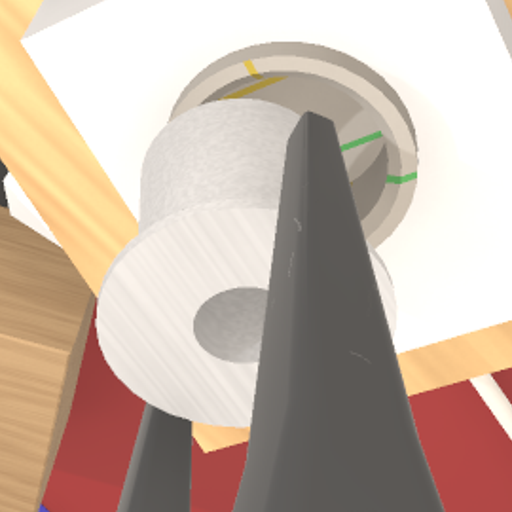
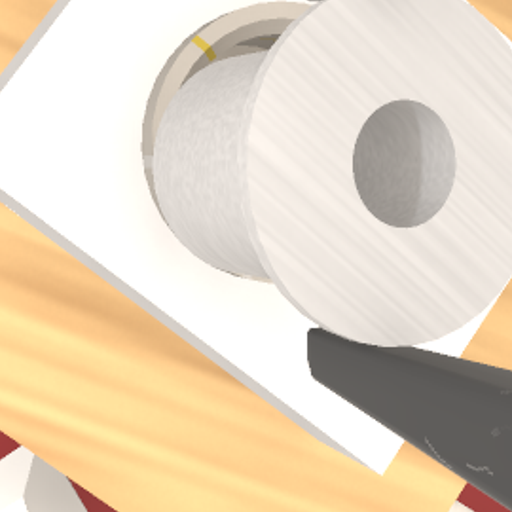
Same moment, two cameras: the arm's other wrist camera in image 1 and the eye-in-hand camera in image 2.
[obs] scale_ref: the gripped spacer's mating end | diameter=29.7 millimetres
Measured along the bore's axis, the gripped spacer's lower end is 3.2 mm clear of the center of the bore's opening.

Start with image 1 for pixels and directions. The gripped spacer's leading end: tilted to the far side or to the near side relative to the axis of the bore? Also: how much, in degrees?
near side, 3 deg

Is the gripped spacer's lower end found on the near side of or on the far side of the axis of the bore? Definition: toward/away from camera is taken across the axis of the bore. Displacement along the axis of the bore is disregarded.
far side

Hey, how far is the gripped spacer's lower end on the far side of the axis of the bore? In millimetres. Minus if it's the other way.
1
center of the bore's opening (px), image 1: (286, 171)
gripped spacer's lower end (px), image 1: (236, 179)
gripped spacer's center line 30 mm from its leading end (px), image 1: (244, 311)
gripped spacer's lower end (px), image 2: (250, 164)
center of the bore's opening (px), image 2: (286, 142)
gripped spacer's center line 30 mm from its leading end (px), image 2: (388, 164)
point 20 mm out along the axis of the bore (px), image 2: (351, 139)
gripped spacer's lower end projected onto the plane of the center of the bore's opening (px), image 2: (242, 165)
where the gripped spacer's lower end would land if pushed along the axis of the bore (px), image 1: (238, 168)
